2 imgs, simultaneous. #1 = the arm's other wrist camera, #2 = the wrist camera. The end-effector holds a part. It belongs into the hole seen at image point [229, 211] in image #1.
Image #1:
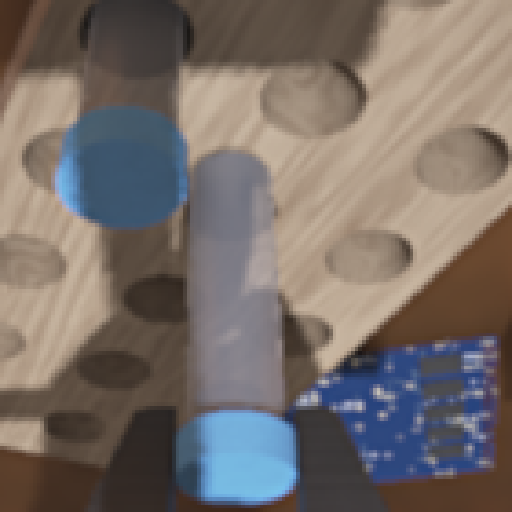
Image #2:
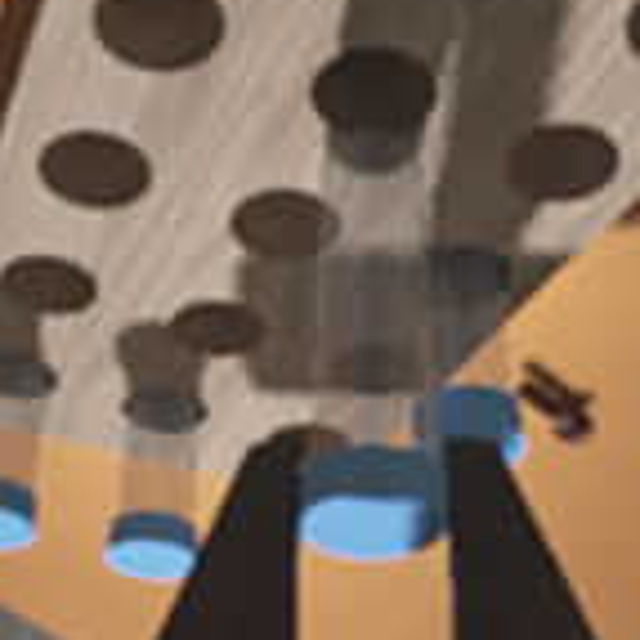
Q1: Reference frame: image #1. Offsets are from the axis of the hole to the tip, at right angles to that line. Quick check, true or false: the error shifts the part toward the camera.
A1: True
